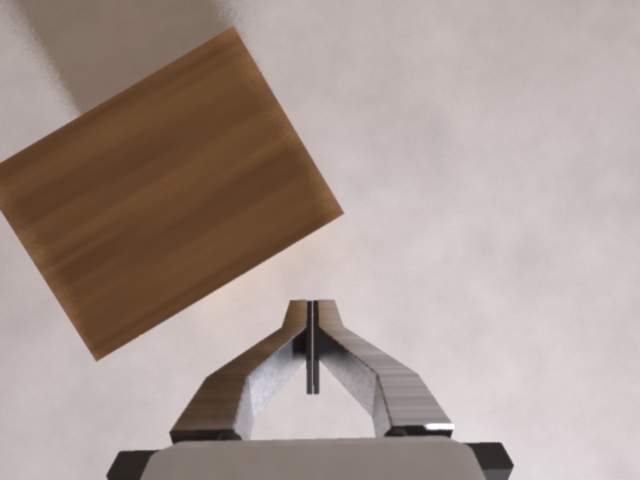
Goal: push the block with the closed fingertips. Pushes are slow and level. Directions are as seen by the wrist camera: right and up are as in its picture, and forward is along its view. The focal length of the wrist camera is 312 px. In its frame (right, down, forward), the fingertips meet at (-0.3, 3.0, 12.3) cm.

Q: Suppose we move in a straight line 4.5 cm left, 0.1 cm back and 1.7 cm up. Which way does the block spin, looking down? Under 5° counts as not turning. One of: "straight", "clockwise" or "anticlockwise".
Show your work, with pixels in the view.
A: The push goes from (312, 315) to (196, 273).
In the view, it goes mostly left.
The center of mass is at (208, 206).
The push's line passes below the center of mass.
Pushing left, below the center of mass, turns it clockwise.
Answer: clockwise

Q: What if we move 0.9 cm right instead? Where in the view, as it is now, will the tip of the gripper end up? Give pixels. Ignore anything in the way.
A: (334, 315)

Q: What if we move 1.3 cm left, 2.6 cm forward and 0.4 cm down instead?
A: (287, 311)

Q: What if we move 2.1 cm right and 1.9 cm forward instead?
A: (359, 305)

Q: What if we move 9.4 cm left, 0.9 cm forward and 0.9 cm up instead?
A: (91, 289)

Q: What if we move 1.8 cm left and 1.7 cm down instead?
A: (267, 358)

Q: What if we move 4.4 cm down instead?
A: (312, 425)

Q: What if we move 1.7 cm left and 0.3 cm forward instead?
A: (270, 314)
